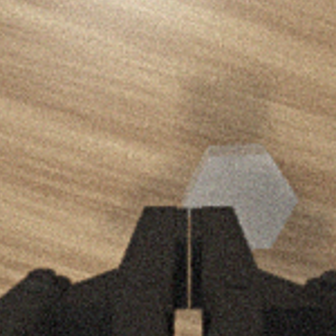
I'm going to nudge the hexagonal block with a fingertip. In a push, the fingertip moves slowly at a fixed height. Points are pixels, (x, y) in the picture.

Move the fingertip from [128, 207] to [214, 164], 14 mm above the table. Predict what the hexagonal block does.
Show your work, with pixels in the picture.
In the picture, it goes mostly right.
The center of mass is at [238, 196]. Projected to the push's height, it's at [239, 200].
The push's line passes above the center of mass.
Pushing right, above the center of mass, turns it clockwise.
Answer: It slides, and turns clockwise by about 30° (seen from above).
